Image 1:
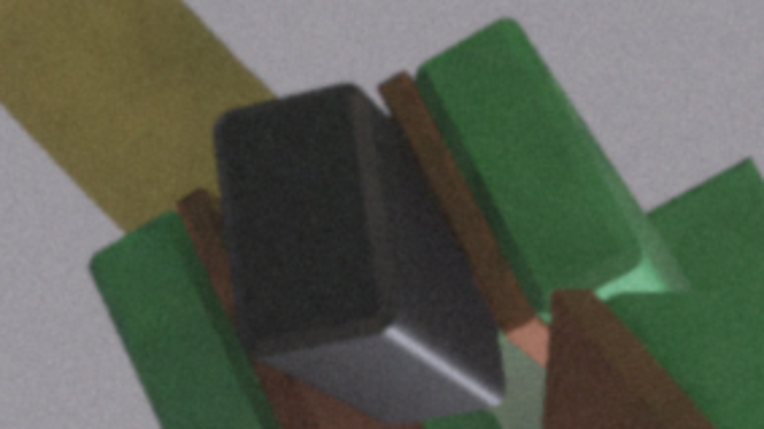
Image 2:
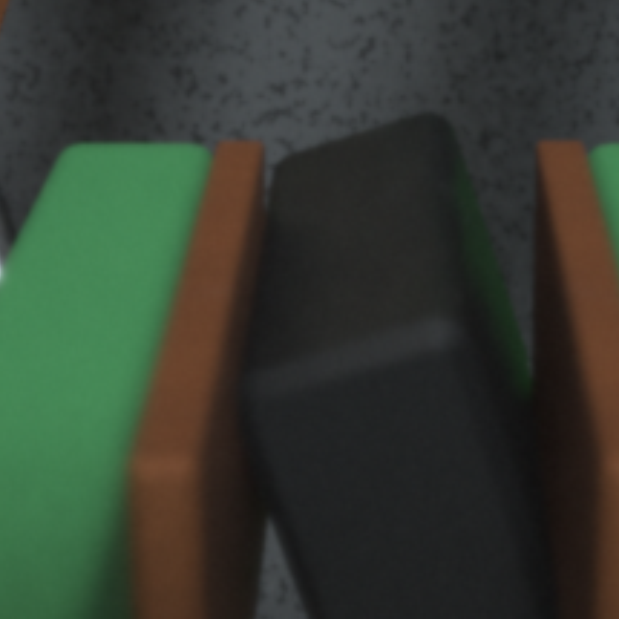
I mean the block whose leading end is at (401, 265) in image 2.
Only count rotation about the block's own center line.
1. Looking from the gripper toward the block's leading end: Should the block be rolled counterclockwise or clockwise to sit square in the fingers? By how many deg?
Clockwise, 18°
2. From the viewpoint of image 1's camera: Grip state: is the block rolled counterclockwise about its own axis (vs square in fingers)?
No
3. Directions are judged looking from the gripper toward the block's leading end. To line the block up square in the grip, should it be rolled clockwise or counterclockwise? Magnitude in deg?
Clockwise, 18°
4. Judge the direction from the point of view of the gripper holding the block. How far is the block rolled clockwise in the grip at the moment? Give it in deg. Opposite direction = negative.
-18
